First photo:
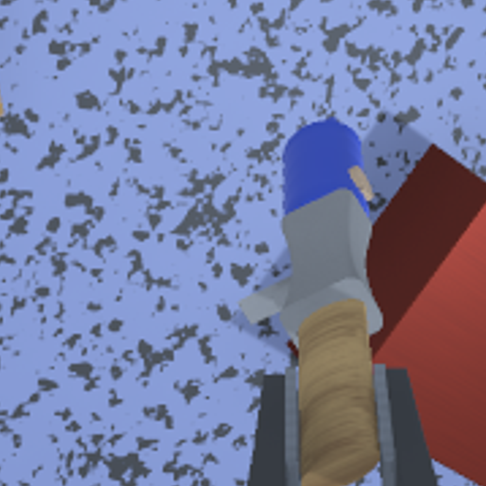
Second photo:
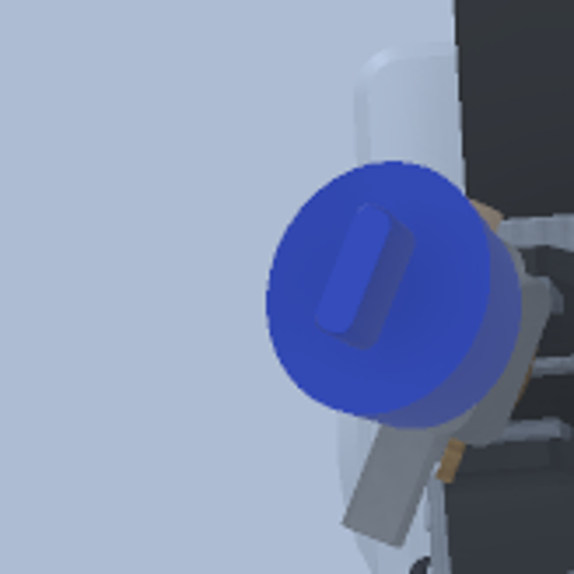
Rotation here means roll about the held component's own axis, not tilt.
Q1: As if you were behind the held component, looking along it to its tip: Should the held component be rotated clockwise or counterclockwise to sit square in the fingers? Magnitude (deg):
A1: clockwise, 25.2°
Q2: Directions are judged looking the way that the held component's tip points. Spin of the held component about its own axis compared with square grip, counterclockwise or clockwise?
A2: counterclockwise
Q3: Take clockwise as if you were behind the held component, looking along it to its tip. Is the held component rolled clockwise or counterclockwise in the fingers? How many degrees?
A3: counterclockwise, 25.2°
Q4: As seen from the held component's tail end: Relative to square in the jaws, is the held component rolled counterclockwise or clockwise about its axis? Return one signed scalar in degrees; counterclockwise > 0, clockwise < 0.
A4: 25.2
